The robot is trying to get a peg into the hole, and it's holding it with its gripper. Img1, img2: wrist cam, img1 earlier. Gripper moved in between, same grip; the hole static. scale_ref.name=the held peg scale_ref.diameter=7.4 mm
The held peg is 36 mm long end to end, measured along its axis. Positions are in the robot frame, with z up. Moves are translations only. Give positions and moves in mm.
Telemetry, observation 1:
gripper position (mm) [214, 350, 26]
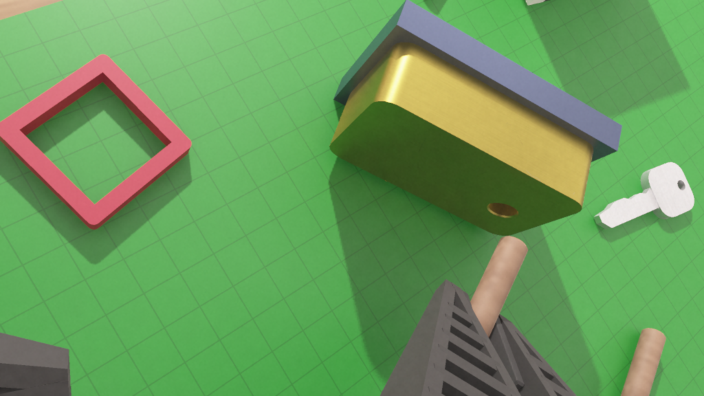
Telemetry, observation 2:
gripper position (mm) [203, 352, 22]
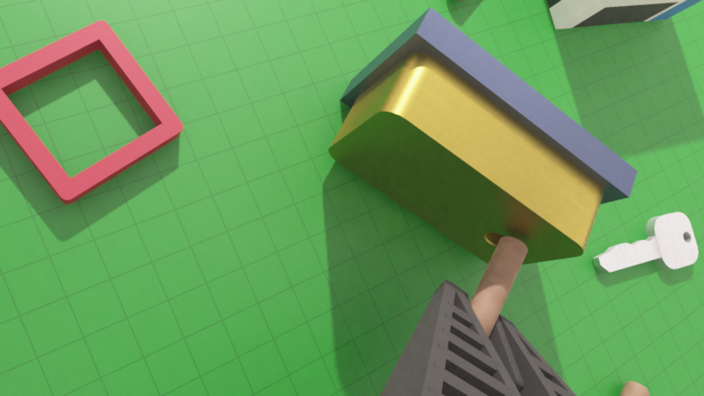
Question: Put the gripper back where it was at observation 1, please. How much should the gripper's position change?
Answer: [11, -2, 4]
